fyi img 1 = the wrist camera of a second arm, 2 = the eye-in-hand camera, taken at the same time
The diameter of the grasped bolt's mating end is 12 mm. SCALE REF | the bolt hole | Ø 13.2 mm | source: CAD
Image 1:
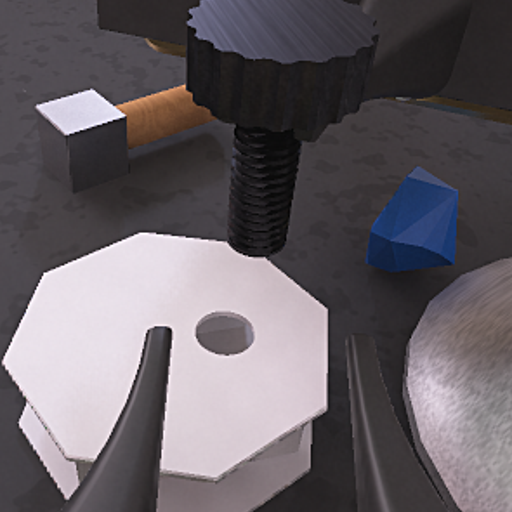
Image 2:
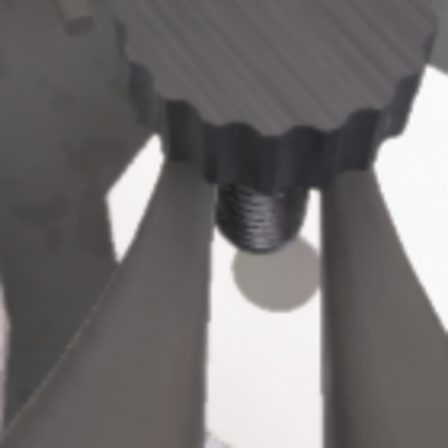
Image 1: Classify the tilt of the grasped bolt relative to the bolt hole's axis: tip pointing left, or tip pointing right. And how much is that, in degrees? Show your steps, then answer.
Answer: Tip at [255, 239]
30 mm back along its center line: [272, 97]
If it were straight, that would be at [273, 97]
The difference has a component of 0.2 px left
At about 6.14 px/mm, that's 0.2 / 6.14 = 0.0 mm
Its tail end leans asin(0.0 / 30) = 0° that way
Answer: 0°
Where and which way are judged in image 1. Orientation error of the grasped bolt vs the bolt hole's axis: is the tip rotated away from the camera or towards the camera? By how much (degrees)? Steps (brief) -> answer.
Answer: If it were straight, the grasped bolt would be seen about 51° from end-on
It's seen about 51° from end-on
Its tail end leans 51 - 51 = 0°
Answer: 0°
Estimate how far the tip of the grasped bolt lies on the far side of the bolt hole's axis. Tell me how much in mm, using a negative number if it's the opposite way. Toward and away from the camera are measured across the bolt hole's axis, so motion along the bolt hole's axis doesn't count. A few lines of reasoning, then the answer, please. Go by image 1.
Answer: Image 1: tip at [255, 239], bolt hole at [224, 332]
Image 2: tip at [258, 211], bolt hole at [276, 267]
Let g be the gap along the axis, d the offset away from image 1's camera, and s the offset to the right in image 1
s ≈ 4.3 mm
In image 1 it looks 18.7 mm out along the axis: 0.68 g + 0.73 d - 0.02 s = 18.7
In image 2 it looks 6.2 mm out along the axis: 0.39 g - 0.85 d - 0.35 s = 6.2
Solving: g = 25.0 mm, d = 2.4 mm
Answer: 2.4
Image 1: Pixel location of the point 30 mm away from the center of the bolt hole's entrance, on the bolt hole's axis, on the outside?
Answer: [234, 224]
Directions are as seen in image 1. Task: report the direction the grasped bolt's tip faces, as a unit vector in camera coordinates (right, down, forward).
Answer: [-0.01, 0.72, 0.69]
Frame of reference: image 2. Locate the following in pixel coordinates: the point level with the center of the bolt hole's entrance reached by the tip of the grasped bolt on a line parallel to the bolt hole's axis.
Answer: [252, 289]
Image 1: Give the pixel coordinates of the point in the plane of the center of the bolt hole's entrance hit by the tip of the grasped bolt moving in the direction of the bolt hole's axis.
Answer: [245, 326]
